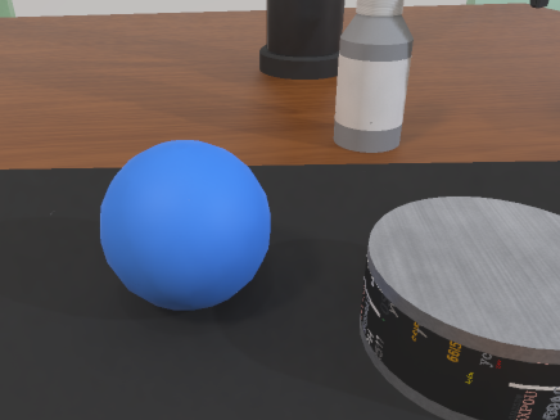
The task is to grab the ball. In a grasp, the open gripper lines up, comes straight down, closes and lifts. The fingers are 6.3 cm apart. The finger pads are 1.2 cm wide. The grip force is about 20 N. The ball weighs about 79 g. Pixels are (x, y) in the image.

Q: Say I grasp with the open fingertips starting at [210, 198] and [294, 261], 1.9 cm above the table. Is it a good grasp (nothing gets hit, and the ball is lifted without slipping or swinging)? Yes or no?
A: No
